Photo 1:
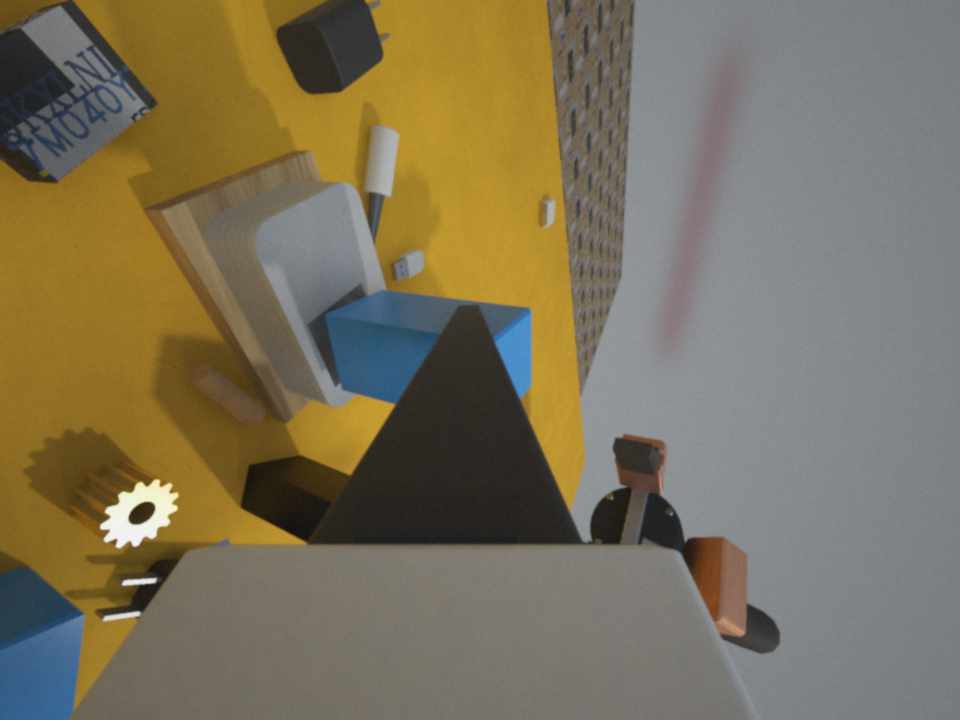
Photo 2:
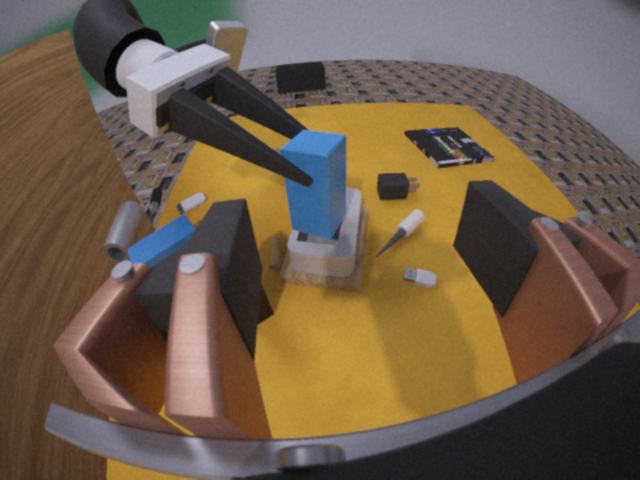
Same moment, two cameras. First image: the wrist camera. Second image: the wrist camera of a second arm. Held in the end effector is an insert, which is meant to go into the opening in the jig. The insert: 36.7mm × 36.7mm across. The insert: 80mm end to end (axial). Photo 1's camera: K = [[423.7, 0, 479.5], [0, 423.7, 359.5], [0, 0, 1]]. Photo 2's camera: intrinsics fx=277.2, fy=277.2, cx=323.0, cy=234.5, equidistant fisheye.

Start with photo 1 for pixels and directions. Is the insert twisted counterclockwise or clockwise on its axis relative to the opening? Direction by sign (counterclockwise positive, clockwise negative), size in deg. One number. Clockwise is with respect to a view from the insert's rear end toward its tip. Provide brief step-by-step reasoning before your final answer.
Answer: Across its tip, its midline runs from (353, 303) to (366, 370)
Matched to the opening, that would run from (347, 307) to (371, 365)
So it's rolled about 13° clockwise
Answer: -13
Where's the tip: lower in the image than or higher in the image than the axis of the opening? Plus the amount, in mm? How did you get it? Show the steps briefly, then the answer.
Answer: Tip at (360, 337), opening at (348, 335)
Gap along the axis ≈ 7.6 mm
Pushed straight in, it lands at (348, 335)
Its miss has a component of 0.0 px down in the image
Scale that way ≈ 2.08 px/mm
Offset = 0.0 / 2.08 = 0.0 mm
Answer: 0.0 mm
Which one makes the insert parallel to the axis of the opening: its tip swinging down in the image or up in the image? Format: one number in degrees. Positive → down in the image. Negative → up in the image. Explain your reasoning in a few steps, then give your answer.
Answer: Tip at (360, 337)
50 mm back along its center line: (450, 355)
If it were straight, that would be at (451, 359)
The difference has a component of 3.8 px up in the image
At about 2.36 px/mm, that's 3.8 / 2.36 = 1.6 mm
Its rear end leans asin(1.6 / 50) = 2° that way, so its tip points down in the image
Answer: -2
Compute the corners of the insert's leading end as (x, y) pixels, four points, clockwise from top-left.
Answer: (325, 315), (378, 292), (389, 355), (341, 386)
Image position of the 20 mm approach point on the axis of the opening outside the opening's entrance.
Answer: (381, 342)
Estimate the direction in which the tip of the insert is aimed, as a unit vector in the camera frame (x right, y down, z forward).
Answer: [-0.88, -0.17, 0.45]
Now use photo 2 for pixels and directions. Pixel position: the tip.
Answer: (319, 222)
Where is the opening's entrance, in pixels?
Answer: (320, 228)
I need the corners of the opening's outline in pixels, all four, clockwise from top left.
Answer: (304, 212), (342, 216), (337, 245), (296, 240)
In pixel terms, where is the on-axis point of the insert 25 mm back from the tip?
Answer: (318, 199)
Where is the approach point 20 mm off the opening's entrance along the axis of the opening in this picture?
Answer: (319, 212)
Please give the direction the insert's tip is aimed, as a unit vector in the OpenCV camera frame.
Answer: [0.04, 0.72, 0.70]
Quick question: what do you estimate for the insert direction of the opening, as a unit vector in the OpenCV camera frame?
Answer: [0.04, 0.68, 0.74]
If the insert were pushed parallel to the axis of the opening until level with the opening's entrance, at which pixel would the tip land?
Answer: (320, 228)
